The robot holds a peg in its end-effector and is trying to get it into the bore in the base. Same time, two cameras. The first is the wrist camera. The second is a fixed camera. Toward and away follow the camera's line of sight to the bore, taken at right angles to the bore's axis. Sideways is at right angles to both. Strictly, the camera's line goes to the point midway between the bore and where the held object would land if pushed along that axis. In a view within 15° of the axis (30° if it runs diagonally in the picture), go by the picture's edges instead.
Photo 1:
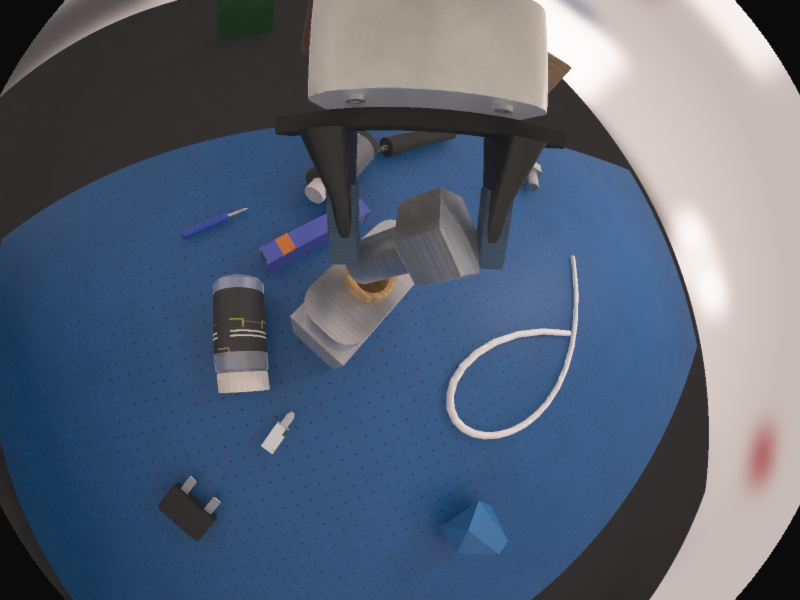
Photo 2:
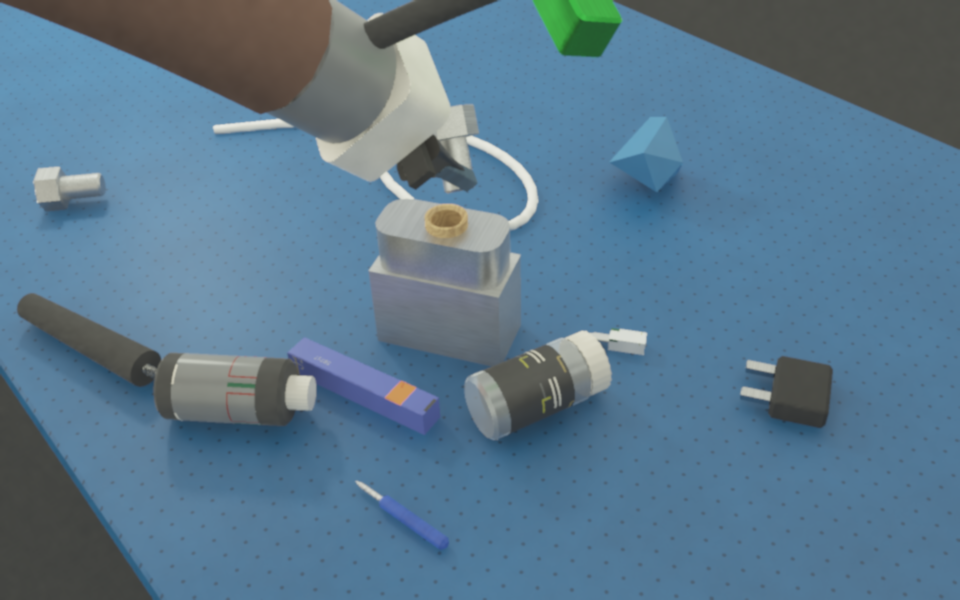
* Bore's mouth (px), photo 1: (372, 274)
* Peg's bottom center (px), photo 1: (358, 263)
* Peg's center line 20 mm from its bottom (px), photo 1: (400, 250)
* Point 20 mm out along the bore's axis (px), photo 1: (384, 256)
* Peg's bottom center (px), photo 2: (460, 191)
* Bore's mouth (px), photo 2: (446, 216)
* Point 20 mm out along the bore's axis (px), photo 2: (444, 186)
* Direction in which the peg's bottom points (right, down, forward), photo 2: [0.19, 0.98, 0.12]
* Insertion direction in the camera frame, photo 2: [0.03, 0.76, 0.65]
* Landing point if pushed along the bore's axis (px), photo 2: (462, 225)
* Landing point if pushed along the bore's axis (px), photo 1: (349, 283)
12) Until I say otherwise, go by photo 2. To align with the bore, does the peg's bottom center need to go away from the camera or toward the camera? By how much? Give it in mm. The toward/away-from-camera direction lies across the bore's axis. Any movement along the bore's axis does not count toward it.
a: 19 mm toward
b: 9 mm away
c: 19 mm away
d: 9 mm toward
b
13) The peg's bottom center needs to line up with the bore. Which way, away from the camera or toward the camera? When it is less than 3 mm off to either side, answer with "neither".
Away
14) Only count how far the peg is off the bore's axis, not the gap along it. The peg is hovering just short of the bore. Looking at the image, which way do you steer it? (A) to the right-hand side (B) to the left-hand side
B
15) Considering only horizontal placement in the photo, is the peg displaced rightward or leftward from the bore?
It's displaced rightward.
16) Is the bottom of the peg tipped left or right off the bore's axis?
Right
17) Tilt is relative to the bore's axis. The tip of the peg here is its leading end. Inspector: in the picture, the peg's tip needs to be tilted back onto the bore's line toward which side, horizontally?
Left
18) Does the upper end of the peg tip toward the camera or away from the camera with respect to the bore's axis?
Away
